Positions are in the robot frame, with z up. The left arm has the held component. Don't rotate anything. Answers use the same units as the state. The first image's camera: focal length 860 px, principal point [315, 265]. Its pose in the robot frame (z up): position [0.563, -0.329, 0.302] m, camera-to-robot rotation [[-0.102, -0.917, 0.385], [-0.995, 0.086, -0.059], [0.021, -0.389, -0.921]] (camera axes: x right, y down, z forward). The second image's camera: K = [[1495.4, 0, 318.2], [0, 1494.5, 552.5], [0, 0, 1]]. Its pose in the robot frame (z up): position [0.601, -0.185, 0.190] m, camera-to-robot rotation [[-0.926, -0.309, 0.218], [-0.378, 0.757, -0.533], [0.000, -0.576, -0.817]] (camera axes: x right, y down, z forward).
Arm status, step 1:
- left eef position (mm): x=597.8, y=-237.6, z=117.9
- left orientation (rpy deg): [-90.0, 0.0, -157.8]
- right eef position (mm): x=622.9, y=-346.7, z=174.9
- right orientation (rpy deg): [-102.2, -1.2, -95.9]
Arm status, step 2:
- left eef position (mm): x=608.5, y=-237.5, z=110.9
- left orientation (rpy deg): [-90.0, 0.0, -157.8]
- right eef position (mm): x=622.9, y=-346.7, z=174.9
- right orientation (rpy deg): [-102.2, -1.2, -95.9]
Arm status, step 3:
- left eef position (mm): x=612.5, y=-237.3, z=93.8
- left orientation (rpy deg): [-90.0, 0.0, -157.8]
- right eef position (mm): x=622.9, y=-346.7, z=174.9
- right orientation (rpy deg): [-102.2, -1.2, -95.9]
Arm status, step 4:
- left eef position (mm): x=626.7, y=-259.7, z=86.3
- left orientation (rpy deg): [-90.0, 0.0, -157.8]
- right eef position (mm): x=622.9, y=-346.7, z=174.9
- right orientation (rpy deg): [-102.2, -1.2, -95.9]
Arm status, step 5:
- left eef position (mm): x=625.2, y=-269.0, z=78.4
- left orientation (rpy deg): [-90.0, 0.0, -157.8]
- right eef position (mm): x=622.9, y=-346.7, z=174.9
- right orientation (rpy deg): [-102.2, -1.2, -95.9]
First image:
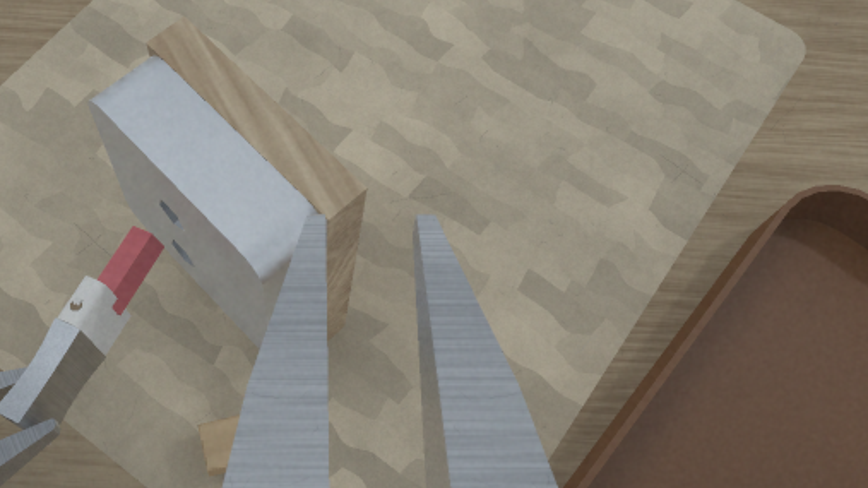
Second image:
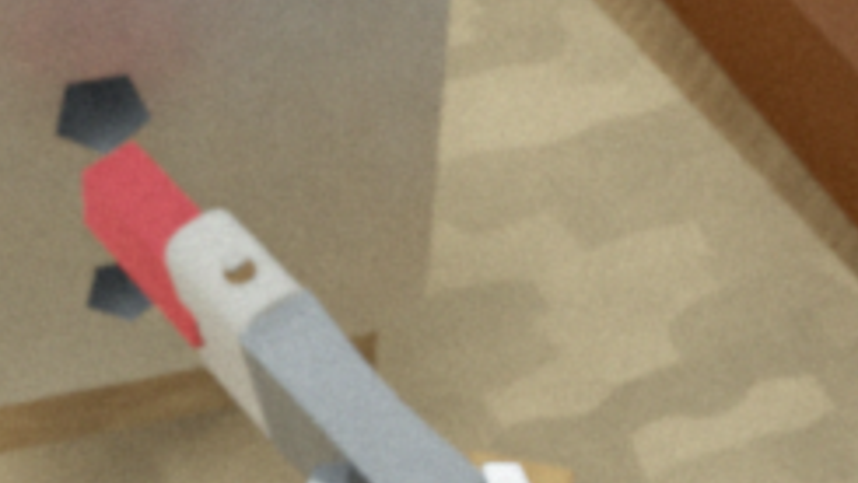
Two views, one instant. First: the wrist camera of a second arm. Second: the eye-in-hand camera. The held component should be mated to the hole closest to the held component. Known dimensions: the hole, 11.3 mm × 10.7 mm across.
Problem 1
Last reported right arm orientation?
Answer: [-102.2, -1.2, -95.9]

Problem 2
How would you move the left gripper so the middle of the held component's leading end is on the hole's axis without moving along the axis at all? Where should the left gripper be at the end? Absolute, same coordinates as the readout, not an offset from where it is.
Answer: x=625.1, y=-269.1, z=81.2
